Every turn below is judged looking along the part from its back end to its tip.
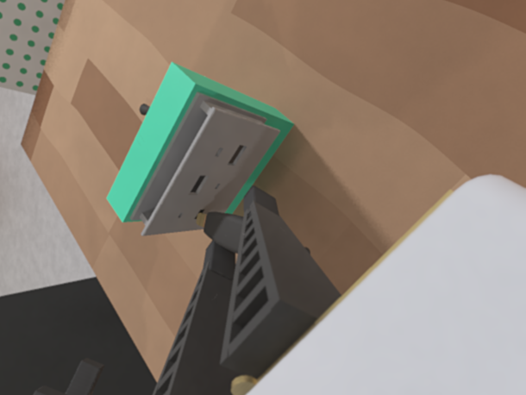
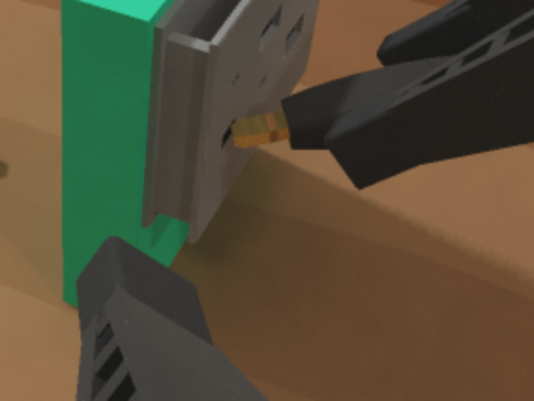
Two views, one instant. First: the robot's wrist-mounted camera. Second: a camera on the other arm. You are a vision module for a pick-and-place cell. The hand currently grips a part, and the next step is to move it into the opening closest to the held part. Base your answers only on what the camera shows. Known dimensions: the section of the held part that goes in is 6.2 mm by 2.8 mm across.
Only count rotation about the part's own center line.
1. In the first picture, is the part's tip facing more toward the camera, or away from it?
Away
